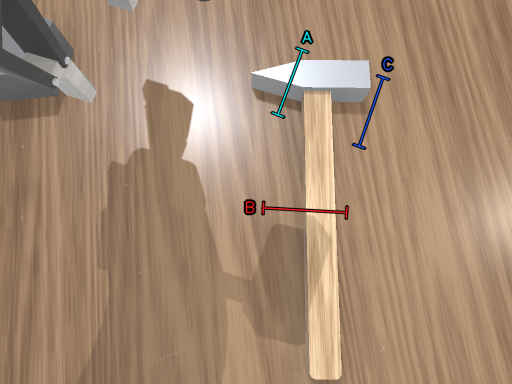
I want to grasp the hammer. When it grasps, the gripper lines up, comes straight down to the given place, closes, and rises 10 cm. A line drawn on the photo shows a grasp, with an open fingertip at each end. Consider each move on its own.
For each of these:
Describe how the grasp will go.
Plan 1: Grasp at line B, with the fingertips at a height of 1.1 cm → It swings in the fingers, since they grip too far from its center of mass.
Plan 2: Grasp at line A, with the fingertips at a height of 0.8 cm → It's held firmly, and lifts cleanly.
